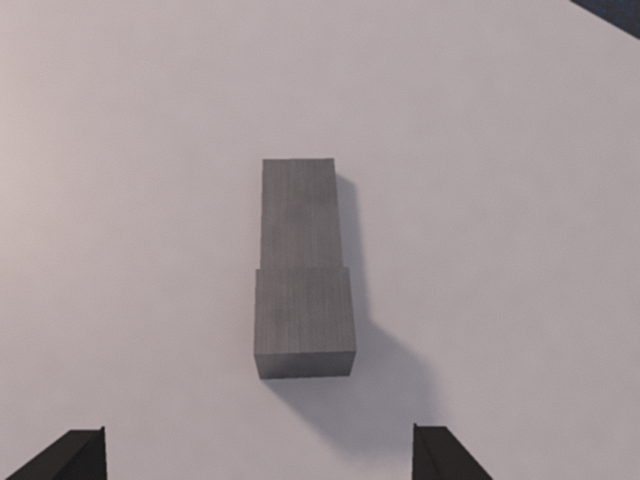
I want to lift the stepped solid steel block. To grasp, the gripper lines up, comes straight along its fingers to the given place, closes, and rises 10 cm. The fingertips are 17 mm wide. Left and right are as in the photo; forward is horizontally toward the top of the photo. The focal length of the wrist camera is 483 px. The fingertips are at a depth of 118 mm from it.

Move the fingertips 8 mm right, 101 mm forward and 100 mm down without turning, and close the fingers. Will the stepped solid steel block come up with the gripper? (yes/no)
yes
